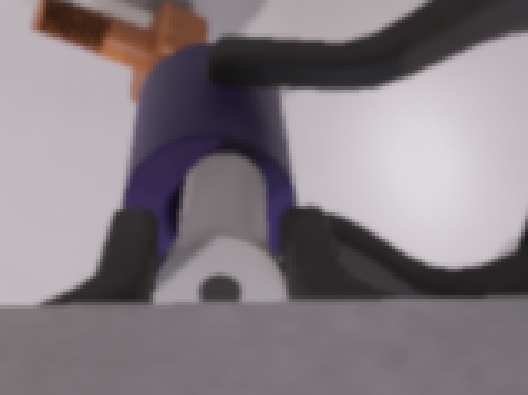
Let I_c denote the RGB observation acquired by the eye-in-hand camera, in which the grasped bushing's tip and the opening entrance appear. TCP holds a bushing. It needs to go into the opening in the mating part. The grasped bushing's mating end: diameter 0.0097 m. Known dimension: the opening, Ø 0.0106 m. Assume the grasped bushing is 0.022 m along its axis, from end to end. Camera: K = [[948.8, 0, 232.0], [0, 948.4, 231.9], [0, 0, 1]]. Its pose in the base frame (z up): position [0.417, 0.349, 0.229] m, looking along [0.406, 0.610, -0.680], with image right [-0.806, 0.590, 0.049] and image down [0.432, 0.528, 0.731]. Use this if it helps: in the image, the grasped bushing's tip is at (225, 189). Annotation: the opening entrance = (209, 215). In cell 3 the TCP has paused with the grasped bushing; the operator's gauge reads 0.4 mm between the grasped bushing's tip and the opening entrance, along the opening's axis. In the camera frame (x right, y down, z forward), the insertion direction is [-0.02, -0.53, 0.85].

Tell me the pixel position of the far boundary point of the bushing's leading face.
(225, 224)

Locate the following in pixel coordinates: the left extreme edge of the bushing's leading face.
(184, 189)

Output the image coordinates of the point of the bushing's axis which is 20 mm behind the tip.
(220, 281)

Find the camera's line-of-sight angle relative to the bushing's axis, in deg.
28.1°

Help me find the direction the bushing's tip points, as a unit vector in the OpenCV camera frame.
[0.02, -0.51, 0.86]

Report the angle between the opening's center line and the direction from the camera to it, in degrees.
31.2°

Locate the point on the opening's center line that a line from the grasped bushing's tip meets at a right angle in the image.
(209, 216)

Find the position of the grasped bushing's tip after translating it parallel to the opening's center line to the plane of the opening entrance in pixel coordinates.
(225, 188)

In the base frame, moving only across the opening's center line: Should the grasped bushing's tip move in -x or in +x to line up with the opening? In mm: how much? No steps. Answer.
+x, 3.7 mm

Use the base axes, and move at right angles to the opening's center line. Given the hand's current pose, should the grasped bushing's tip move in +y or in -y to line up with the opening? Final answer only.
+y

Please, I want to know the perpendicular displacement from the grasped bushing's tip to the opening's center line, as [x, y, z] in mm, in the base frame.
[3.7, 1.8, 0.9]

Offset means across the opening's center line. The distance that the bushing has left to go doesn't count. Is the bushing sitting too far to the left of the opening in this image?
No

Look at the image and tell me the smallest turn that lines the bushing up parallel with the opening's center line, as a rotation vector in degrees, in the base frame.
[-3, -1, 0]

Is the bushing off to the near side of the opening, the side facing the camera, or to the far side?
near

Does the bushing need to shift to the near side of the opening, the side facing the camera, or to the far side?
far
